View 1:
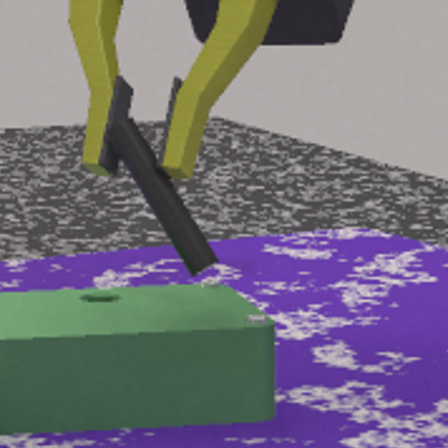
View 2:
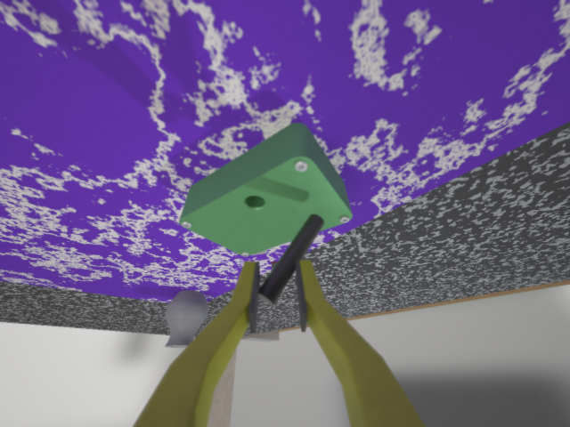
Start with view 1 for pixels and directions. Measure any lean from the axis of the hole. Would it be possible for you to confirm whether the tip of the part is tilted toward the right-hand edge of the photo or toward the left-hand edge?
It is tilted toward the right-hand edge.
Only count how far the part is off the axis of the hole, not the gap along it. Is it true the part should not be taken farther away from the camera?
No
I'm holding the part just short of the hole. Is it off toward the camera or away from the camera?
It's off toward the camera.
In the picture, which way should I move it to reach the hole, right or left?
left
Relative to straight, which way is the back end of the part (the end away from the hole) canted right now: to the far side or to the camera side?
Far side
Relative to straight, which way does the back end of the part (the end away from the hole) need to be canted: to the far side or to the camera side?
Camera side
